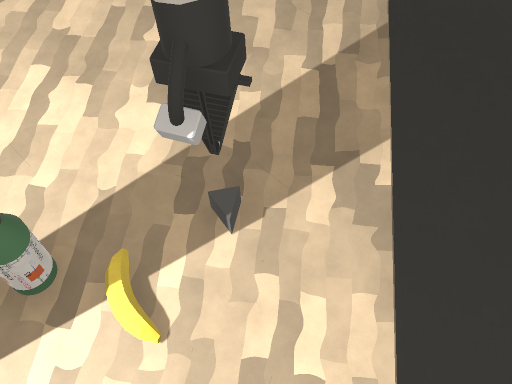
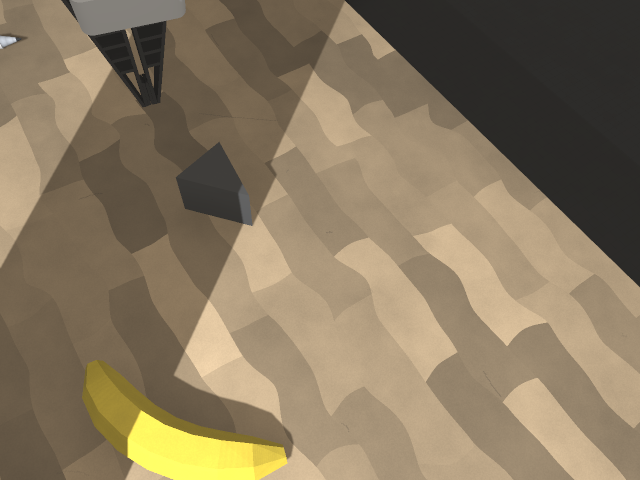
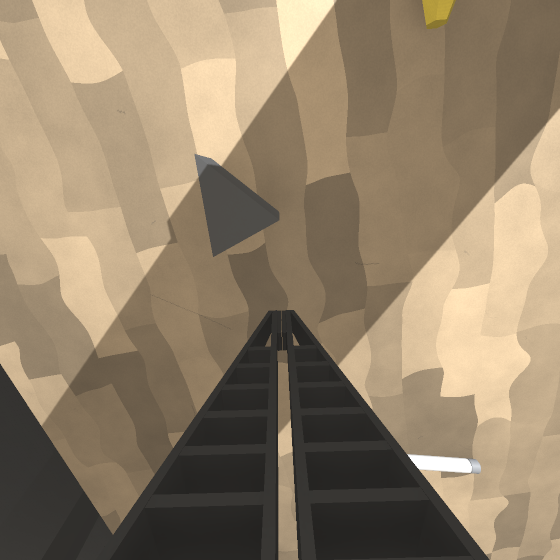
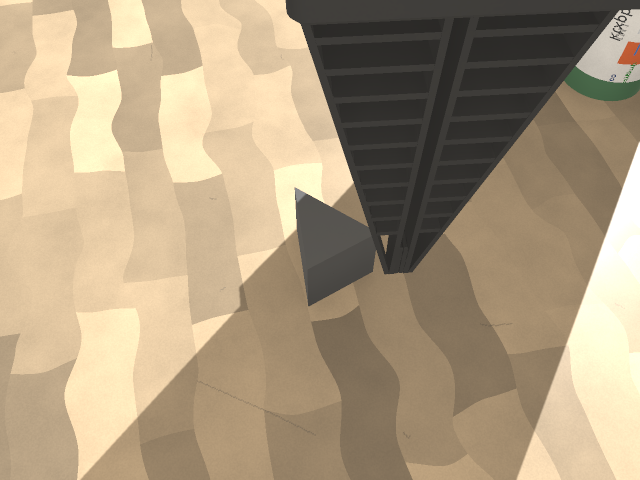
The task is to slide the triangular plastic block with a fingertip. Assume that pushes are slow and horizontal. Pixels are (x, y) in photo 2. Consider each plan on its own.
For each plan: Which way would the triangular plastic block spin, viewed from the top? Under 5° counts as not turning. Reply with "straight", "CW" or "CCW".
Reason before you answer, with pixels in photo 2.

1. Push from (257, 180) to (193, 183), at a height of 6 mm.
Center of mass: (217, 187)
Looking along the push, its line passes 13 mm right of the center of mass.
Pushing on the right turns it counterclockwise.
Answer: CCW

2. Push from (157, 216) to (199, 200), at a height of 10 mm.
Center of mass: (217, 187)
The line of the push goes through the center of mass.
The fingertip meets that side 47° from head-on, so it slides along it, and the force ends up left of the center of mass.
That turns it clockwise.
Answer: CW

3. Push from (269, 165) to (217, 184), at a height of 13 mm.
Center of mass: (217, 187)
Looking along the push, its line passes 5 mm right of the center of mass.
Pushing on the right turns it counterclockwise.
Answer: CCW
